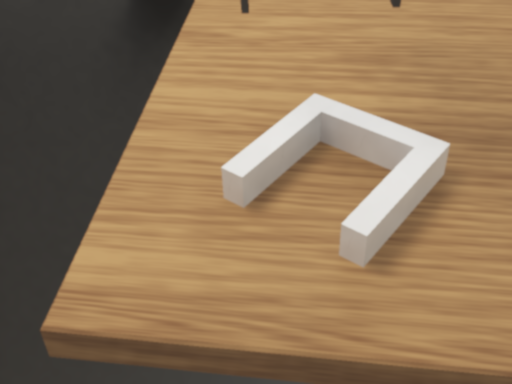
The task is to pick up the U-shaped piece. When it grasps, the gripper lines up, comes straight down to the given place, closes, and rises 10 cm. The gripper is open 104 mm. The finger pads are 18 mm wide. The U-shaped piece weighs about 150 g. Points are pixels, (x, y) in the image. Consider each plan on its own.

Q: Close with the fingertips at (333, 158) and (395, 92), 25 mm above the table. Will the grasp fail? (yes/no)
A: no

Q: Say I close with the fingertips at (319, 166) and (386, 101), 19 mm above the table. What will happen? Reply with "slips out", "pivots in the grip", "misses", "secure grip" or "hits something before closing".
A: secure grip

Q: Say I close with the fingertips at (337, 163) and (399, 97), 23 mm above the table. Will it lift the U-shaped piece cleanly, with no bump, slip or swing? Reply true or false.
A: true
